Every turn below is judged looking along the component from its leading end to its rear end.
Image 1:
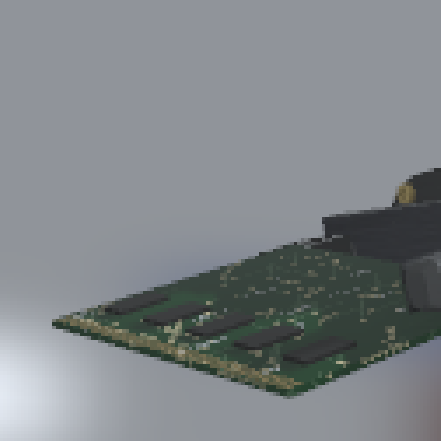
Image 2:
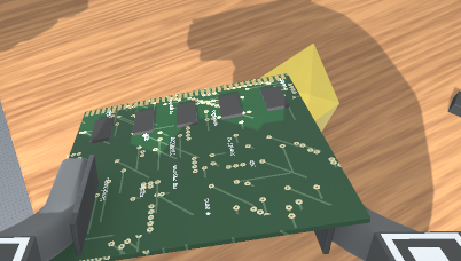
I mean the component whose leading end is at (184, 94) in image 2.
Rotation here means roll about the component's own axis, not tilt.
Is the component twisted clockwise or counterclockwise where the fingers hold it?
Clockwise

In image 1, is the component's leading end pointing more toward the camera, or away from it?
Toward
